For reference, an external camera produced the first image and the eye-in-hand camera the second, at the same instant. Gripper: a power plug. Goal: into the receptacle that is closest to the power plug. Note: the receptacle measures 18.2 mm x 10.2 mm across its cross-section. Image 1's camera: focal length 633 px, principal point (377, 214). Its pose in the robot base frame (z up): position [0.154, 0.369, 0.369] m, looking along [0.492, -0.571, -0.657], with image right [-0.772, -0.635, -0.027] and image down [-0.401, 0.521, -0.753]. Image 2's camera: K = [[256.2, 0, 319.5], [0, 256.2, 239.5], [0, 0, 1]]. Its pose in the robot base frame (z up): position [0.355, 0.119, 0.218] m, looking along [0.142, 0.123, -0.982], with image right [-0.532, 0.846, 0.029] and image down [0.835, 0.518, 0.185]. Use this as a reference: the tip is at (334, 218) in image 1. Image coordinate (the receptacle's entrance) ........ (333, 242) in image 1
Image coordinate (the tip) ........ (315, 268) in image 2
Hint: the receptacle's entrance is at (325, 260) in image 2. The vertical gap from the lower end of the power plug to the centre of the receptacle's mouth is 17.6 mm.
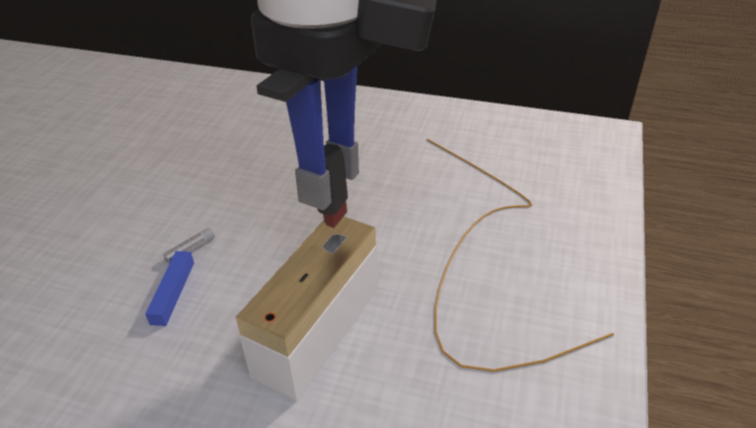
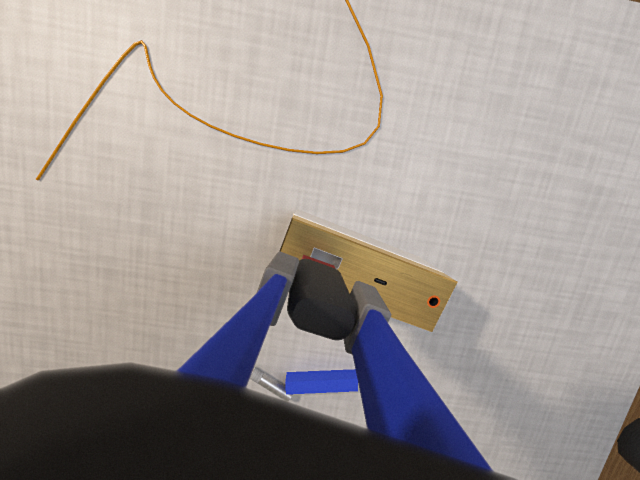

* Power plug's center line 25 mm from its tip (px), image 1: (331, 190)
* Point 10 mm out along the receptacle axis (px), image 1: (332, 232)
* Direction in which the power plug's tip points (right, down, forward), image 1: [0.05, 0.73, 0.68]
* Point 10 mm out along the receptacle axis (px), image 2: (326, 265)
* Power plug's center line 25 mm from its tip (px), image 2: (318, 285)
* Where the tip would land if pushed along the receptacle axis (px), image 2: (315, 259)
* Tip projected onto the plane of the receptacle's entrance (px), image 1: (336, 236)
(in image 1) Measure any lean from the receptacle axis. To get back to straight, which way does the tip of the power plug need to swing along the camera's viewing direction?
Toward the camera
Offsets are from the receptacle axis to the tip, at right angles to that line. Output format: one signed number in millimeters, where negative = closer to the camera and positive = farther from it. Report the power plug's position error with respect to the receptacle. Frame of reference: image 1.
5.7
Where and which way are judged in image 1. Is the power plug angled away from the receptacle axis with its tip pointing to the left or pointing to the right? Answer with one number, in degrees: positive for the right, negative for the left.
+1.4
